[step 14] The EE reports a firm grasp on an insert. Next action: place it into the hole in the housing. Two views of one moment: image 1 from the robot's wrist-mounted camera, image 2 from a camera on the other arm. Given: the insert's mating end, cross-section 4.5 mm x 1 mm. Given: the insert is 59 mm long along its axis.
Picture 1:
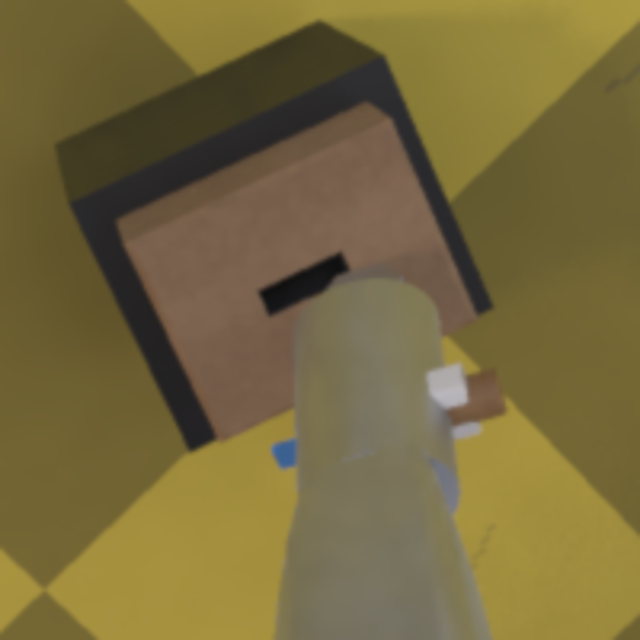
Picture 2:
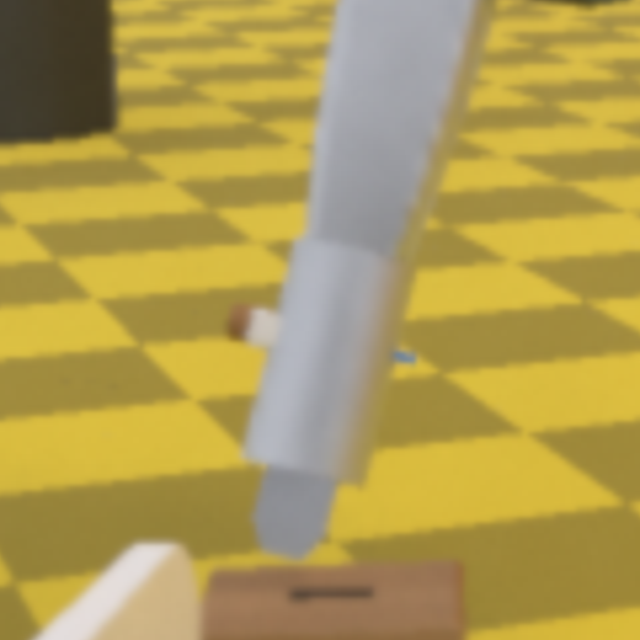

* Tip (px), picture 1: [361, 273]
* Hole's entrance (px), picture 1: [305, 284]
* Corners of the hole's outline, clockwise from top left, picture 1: [258, 291], [341, 252], [352, 276], [269, 315]
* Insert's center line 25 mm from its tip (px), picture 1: [384, 584]
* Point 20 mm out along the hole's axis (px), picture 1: [367, 370]
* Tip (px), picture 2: [282, 556]
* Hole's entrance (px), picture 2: [331, 593]
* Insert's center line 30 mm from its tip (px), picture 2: [397, 89]
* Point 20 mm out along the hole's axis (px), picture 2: [315, 277]
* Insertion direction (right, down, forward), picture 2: [0.00, 0.96, 0.28]
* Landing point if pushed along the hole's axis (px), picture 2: [284, 594]
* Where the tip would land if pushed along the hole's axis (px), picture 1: [353, 264]
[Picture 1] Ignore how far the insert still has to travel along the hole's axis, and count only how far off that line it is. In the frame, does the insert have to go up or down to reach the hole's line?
It has to go down in the frame.
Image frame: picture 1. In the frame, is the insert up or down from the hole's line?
It's up from the line in the frame.
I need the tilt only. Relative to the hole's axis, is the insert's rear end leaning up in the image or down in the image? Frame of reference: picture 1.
Down
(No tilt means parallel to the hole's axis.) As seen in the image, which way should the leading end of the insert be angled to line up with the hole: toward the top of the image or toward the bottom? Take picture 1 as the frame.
bottom
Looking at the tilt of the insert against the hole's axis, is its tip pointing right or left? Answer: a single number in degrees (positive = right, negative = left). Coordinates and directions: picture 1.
7
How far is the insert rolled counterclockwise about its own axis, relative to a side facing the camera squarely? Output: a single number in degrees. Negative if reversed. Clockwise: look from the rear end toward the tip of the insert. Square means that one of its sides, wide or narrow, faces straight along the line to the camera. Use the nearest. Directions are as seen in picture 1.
14
